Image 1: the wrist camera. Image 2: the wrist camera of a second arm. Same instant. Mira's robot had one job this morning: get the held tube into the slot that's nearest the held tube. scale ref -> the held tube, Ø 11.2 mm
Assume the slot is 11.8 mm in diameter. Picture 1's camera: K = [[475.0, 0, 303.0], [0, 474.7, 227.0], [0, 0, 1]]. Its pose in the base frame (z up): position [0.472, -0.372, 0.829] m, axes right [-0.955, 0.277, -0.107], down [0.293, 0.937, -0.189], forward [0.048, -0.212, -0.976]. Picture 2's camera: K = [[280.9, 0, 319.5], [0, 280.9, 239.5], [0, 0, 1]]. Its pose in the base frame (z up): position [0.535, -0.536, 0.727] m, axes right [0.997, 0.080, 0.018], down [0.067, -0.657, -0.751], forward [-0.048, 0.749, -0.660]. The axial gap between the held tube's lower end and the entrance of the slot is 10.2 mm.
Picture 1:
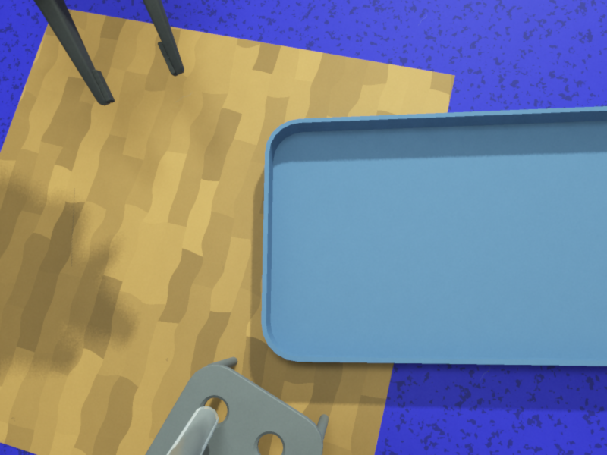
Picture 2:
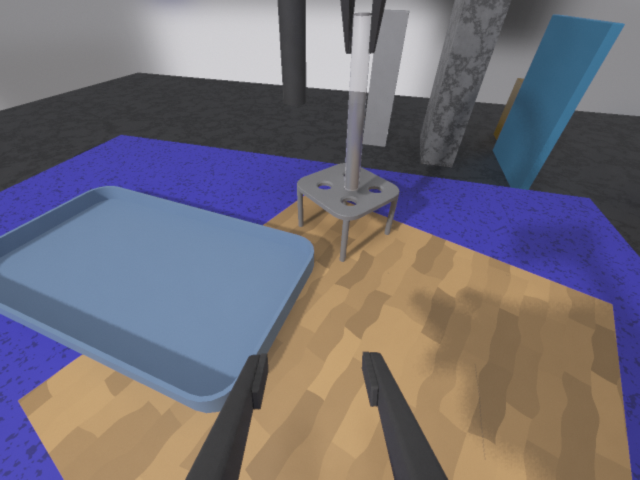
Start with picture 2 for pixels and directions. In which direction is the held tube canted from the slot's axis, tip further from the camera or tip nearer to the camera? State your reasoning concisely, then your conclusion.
If it were straight, the held tube would be seen about 59° from end-on
It's seen about 71° from end-on
Its rear end leans 71 - 59 = 12° further from the camera, so its tip points nearer to the camera
Answer: nearer
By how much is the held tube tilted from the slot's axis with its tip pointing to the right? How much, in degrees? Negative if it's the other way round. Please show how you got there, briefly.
Tip at [351, 188]
50 mm back along its center line: [356, 117]
If it were straight, that would be at [358, 120]
The difference has a component of 2.9 px to the left
At about 1.54 px/mm, that's 2.9 / 1.54 = 1.9 mm
Its rear end leans asin(1.9 / 50) = 2° that way, so its tip points to the right
Answer: +2
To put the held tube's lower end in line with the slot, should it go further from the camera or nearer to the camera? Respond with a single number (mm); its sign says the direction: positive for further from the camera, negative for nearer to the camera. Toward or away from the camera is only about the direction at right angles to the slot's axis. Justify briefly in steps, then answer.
Picture 2: tip at [351, 188], slot at [349, 200]
Picture 1: tip at [206, 418], slot at [213, 411]
Let g be the gap along the axis, d the offset away from picture 2's camera, and s the offset to the right in picture 2
s ≈ 0.6 mm
In picture 2 it looks 9.0 mm out along the axis: 0.84 g + 0.55 d = 9.0
In picture 1 it looks 0.6 mm across the axis (down is positive): 0.94 d - 0.33 s = 0.6
Solving: g = 10.2 mm, d = 0.8 mm
Answer: -0.8
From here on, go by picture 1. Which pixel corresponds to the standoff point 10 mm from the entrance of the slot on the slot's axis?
[207, 415]
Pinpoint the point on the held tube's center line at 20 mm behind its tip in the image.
[194, 438]
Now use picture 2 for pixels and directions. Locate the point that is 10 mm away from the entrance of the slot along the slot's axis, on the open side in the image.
[350, 189]
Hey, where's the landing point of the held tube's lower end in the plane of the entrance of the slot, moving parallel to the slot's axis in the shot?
[350, 200]
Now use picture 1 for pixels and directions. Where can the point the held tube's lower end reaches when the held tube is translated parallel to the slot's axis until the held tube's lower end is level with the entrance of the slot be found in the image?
[212, 413]
